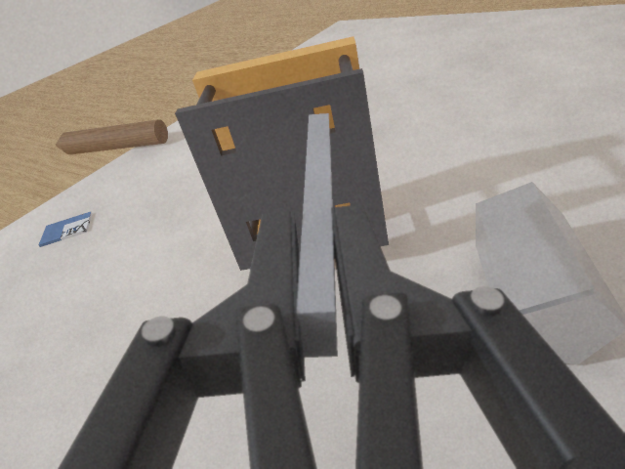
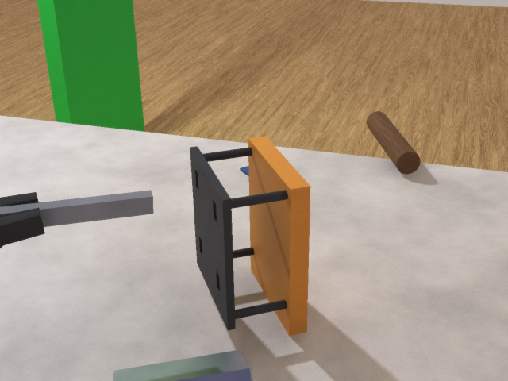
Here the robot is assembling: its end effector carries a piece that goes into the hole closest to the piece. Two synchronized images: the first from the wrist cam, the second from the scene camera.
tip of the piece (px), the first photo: (319, 130)
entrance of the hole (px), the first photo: (324, 120)
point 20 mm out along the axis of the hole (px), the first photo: (326, 144)
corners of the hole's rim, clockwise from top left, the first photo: (312, 108), (330, 104), (335, 132), (318, 135)
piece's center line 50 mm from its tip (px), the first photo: (319, 222)
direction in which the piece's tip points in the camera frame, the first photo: [0.02, -0.58, 0.81]
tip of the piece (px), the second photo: (152, 201)
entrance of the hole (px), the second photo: (214, 211)
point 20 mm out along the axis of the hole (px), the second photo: (177, 217)
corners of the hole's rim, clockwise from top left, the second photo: (212, 198), (215, 204), (216, 223), (213, 217)
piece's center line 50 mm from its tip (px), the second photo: (49, 213)
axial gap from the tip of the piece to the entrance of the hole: 32.0 mm
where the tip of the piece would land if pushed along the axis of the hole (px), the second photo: (213, 192)
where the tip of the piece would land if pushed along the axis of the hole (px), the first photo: (317, 92)
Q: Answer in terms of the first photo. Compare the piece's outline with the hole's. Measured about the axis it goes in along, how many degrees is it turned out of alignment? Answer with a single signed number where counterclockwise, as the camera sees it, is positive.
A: -7.8 degrees
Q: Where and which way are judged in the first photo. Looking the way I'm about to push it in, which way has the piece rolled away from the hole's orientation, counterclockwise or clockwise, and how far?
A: Clockwise, 7.8°.
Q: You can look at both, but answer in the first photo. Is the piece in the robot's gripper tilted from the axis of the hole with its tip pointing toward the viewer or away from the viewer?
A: away
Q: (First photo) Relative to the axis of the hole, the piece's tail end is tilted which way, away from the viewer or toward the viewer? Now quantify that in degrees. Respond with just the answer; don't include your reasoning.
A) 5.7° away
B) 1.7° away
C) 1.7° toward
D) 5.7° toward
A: C
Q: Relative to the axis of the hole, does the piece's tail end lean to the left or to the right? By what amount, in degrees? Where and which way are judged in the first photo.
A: left, 1.4°
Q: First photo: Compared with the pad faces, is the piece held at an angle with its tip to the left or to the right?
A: right
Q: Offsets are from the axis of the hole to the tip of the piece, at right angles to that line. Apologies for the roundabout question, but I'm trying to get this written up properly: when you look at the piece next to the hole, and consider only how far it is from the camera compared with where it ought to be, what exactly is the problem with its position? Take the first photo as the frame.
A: It's too close to the camera
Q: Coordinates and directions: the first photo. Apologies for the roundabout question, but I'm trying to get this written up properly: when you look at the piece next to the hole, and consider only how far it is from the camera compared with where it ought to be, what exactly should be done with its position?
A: Move it farther from the camera
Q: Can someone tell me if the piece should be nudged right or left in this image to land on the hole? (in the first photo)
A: It should be nudged right.
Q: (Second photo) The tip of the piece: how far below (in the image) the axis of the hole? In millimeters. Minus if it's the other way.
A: -9.7
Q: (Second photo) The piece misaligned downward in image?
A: No
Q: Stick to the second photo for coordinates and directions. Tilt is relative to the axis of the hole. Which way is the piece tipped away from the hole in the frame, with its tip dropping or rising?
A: dropping
